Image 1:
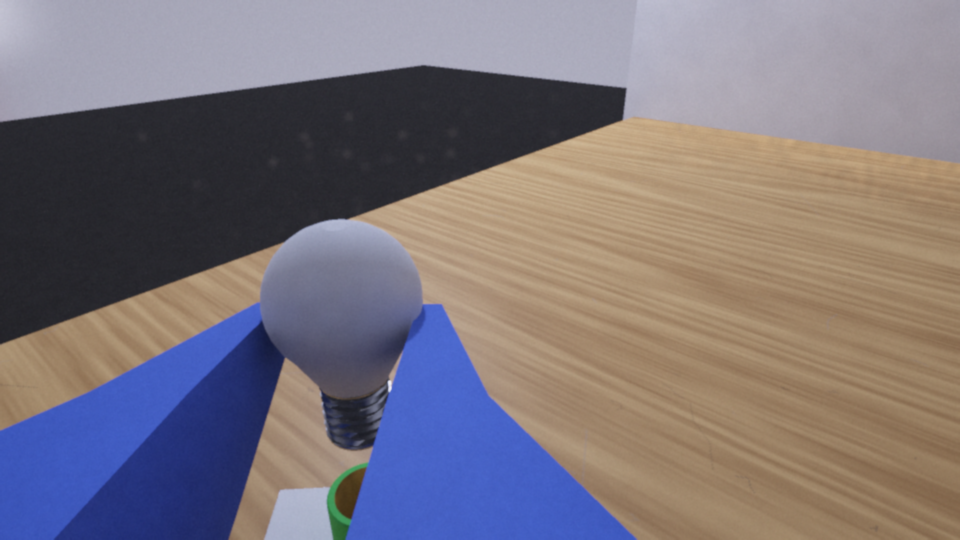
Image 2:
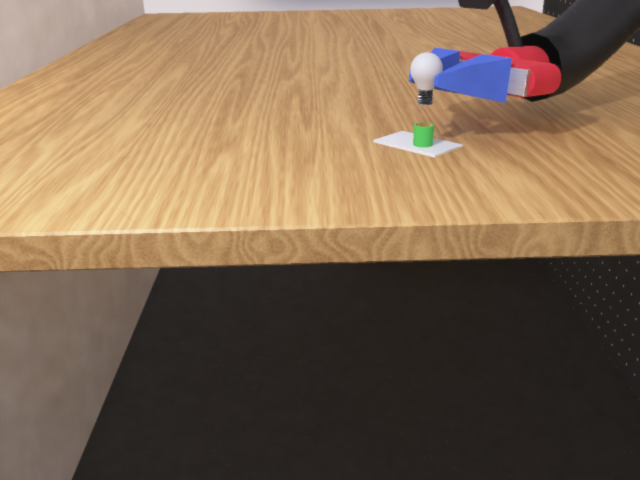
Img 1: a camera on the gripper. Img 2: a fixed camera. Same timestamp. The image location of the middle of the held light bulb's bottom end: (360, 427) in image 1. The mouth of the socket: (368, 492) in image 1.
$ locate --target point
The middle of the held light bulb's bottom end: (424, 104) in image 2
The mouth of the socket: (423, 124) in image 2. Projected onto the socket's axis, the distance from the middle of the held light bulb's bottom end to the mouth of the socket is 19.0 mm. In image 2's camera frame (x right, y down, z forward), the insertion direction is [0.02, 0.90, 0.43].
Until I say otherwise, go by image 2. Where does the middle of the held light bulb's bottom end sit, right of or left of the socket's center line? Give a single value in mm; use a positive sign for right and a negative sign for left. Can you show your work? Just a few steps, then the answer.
Lower end at (424, 104), socket at (423, 124)
Gap along the axis ≈ 19.0 mm
Pushed straight in, it lands at (423, 124)
Its miss has a component of 0.1 px left
Scale that way ≈ 1.1 px/mm
Offset = 0.1 / 1.1 = 0.1 mm
Answer: -0.1
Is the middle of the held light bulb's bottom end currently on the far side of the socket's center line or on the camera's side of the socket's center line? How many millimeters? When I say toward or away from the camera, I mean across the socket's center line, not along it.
0.0 mm
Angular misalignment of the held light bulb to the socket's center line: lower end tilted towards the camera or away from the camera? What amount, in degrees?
0 deg
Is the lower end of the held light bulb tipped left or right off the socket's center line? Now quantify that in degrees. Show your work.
Lower end at (424, 104)
30 mm back along its center line: (426, 70)
If it were straight, that would be at (426, 70)
The difference has a component of 0.1 px left
At about 1.14 px/mm, that's 0.1 / 1.14 = 0.1 mm
Its tail end leans asin(0.1 / 30) = 0° that way
Answer: 0 deg
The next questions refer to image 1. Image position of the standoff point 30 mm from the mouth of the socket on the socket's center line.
(354, 385)
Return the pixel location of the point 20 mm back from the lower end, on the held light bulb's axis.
(350, 348)
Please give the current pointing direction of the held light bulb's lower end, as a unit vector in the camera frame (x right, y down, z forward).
[0.00, 0.89, 0.46]
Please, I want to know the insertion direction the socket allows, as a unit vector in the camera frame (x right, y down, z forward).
[0.00, 0.89, 0.46]
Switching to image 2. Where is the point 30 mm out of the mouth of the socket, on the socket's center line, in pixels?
(425, 91)
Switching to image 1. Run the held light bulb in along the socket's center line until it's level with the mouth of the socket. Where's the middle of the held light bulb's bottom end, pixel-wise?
(369, 492)
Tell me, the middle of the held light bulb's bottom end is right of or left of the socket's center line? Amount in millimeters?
right, 0.1 mm
